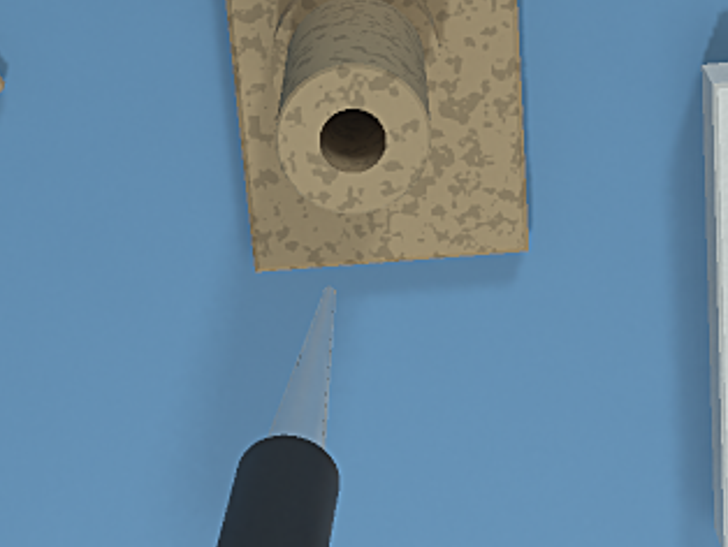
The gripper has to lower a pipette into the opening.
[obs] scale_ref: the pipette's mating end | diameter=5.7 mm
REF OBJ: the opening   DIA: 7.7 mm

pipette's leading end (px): (329, 291)
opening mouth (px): (352, 141)
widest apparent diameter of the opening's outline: 67 px
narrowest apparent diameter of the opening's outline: 64 px
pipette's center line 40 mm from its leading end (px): (278, 523)
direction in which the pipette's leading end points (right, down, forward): [0.15, -0.51, 0.85]
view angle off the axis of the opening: 17°
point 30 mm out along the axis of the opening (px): (350, 230)
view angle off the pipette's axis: 28°
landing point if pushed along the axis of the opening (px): (336, 163)
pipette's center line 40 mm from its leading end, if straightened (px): (319, 478)

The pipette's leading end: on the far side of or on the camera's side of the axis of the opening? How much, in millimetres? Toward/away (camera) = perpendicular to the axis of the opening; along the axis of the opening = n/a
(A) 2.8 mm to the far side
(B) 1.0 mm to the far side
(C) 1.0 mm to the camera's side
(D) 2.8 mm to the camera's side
A

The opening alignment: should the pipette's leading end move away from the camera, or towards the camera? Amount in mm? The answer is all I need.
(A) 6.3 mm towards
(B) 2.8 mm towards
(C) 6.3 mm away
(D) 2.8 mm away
B

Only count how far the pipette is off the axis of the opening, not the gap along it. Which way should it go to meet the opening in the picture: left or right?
Right

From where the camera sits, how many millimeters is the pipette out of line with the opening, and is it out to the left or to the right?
1.7 mm, to the left

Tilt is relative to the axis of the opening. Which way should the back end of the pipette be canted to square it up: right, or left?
It should be canted right.

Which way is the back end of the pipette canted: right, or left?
It's canted left.

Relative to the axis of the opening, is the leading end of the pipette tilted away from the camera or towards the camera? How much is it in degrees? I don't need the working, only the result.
towards, 6°

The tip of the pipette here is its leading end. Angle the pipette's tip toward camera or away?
away
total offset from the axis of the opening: 3.3 mm
